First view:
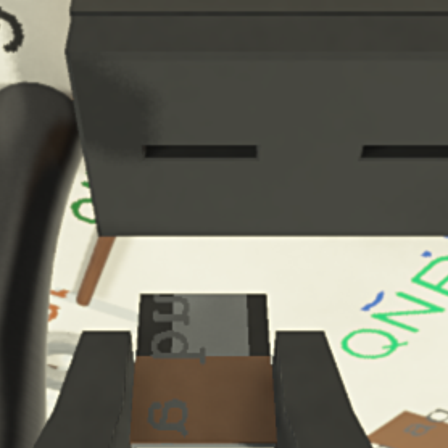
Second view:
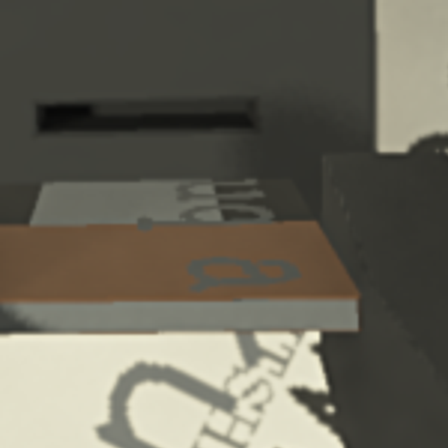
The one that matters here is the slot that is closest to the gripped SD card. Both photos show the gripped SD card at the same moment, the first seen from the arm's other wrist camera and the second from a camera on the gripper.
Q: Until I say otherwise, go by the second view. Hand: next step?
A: It's lined up and straight, so slide it straight in.
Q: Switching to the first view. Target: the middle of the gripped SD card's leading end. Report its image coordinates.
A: (203, 296)
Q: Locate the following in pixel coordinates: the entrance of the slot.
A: (201, 153)
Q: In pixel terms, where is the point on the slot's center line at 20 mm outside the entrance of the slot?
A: (200, 216)
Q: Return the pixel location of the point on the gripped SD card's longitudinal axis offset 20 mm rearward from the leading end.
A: (203, 384)
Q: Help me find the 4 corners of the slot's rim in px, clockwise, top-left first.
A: (143, 146), (258, 146), (257, 159), (145, 159)
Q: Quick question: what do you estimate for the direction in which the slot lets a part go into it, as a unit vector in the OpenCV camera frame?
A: [0.00, -0.84, 0.54]
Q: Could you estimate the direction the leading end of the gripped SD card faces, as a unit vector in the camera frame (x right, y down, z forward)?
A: [0.00, -0.84, 0.54]
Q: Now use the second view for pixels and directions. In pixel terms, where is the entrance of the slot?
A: (145, 116)
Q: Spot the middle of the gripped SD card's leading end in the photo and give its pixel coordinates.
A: (143, 193)
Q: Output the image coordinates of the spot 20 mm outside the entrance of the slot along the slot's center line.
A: (146, 148)
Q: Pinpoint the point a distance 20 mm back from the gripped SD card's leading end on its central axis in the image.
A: (144, 259)
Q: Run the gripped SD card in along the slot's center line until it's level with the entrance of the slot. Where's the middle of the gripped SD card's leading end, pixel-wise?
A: (141, 115)
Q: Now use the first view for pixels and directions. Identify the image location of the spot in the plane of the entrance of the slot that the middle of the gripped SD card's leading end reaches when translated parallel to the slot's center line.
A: (203, 153)
